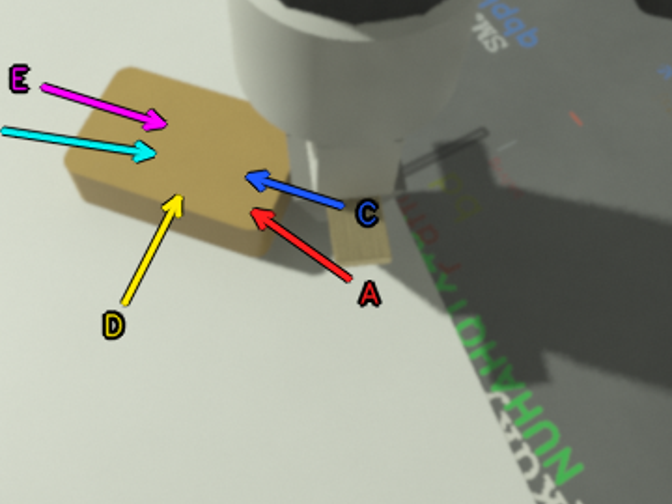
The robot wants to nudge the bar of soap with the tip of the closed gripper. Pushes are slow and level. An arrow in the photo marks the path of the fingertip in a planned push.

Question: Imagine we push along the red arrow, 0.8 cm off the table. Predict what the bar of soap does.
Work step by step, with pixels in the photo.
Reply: The push goes from [348, 278] to [254, 212].
In the photo, it goes mostly left.
The center of mass is at [190, 159]. Projected to the push's height, it's at [192, 165].
The push's line passes through the center of mass.
Pushing left, through the center of mass, slides it with almost no turn.
Answer: It slides along with almost no turn.
